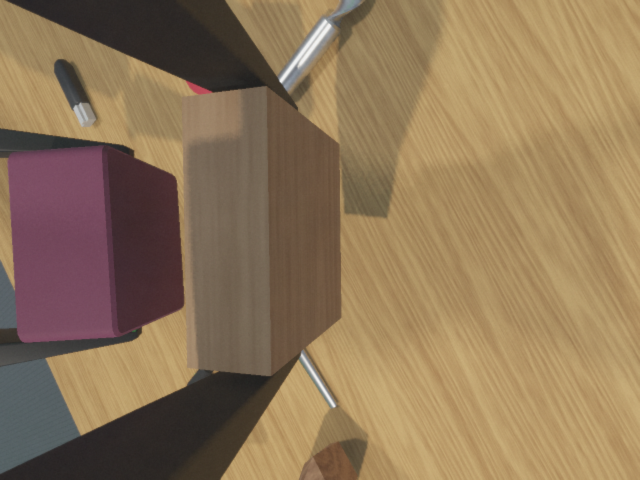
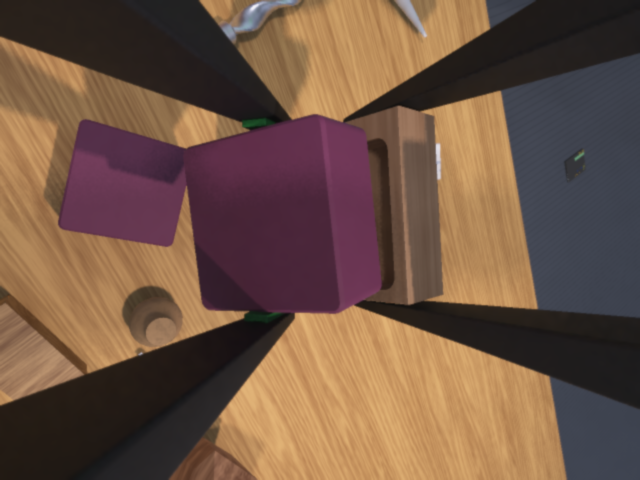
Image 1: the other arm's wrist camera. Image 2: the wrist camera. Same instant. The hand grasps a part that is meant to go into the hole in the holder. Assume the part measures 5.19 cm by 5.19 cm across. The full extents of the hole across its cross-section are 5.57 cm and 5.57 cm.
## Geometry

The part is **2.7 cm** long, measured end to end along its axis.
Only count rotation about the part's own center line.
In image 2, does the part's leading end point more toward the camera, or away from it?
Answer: Away
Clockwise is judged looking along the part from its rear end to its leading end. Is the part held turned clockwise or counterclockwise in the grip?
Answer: Counterclockwise
